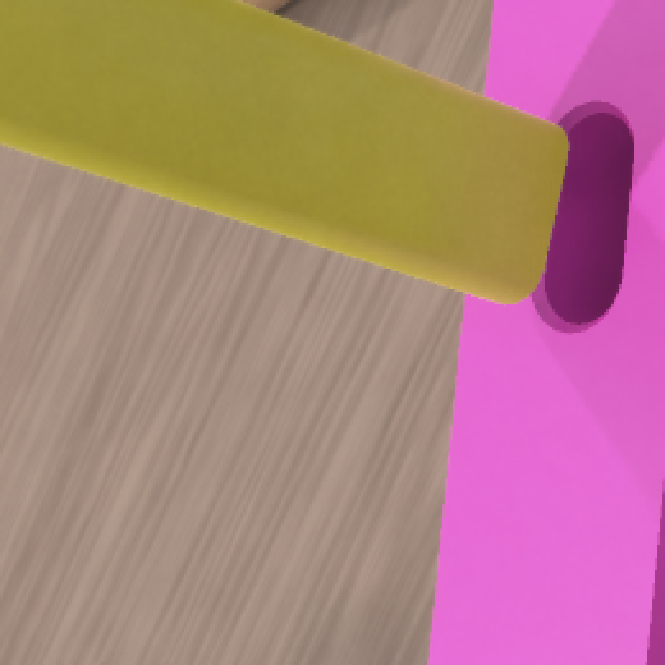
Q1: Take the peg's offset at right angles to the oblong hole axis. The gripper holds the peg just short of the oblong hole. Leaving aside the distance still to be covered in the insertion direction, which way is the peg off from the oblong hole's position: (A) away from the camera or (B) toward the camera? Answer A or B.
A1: A
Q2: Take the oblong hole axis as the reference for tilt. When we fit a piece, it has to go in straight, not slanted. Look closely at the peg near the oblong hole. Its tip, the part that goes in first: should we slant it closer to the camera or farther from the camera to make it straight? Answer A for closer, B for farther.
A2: A
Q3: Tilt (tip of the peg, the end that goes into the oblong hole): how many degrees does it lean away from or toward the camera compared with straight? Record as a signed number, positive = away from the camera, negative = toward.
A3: 3°
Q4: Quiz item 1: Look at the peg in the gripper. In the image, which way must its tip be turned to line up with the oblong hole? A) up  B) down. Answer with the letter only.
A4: A
